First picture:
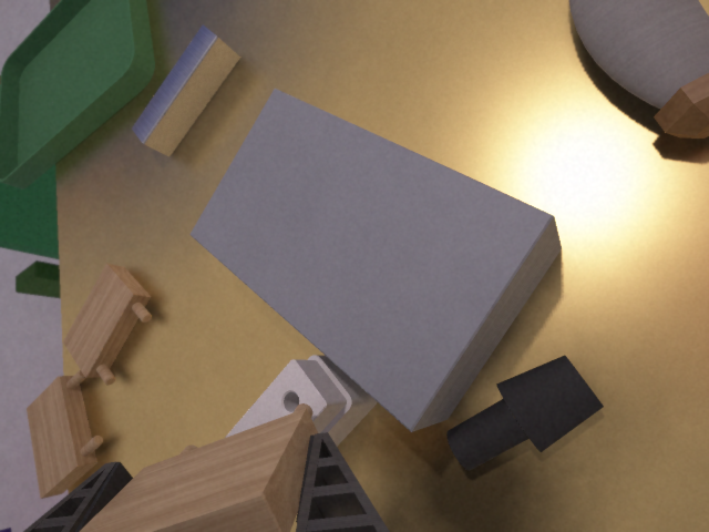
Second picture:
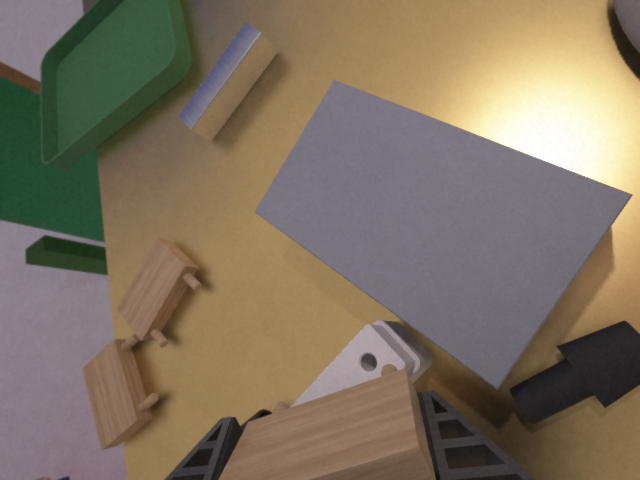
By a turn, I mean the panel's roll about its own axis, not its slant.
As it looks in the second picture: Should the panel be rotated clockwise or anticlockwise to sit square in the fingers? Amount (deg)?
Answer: clockwise, 11.4°
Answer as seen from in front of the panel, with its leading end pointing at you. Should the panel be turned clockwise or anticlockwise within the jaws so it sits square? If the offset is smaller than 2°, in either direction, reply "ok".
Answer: anticlockwise
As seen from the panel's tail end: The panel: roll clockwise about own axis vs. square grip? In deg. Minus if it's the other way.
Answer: -11.4
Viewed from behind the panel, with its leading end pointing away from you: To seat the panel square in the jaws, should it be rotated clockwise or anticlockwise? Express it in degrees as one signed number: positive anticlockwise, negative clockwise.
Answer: -11.4
